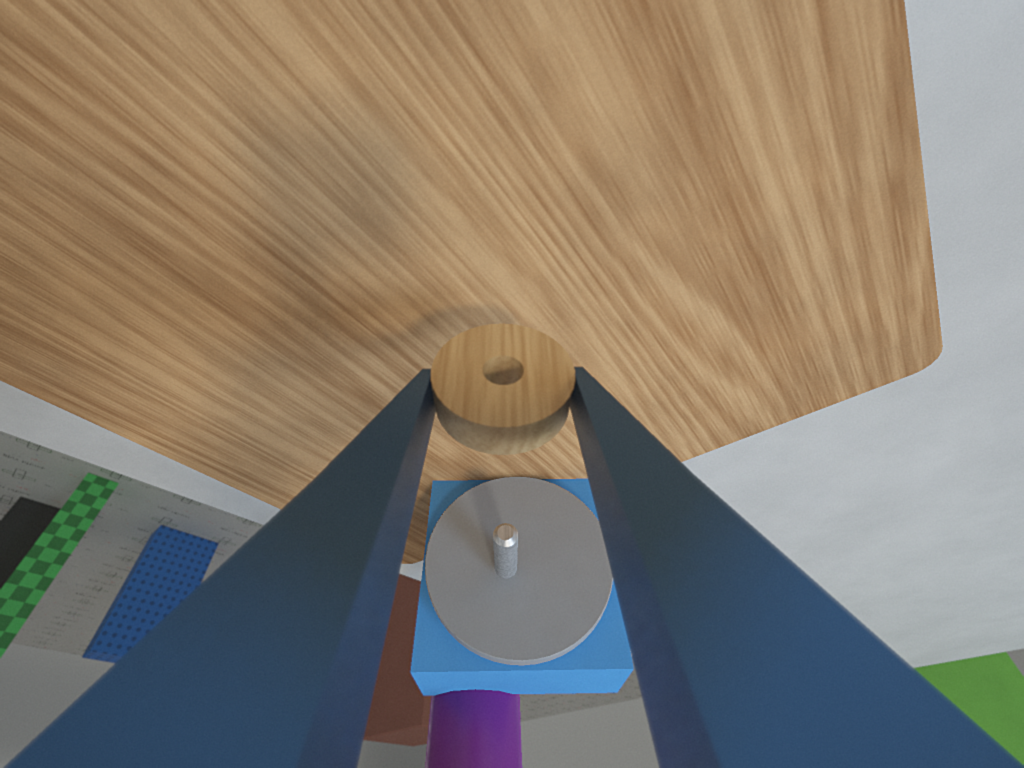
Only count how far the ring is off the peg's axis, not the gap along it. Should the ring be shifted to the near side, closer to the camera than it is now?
Yes

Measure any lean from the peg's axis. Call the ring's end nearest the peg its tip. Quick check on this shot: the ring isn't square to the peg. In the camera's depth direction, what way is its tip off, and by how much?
Away from the camera, 2.2°

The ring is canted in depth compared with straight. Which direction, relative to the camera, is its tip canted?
Away from the camera

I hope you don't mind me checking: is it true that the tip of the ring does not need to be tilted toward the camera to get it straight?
No
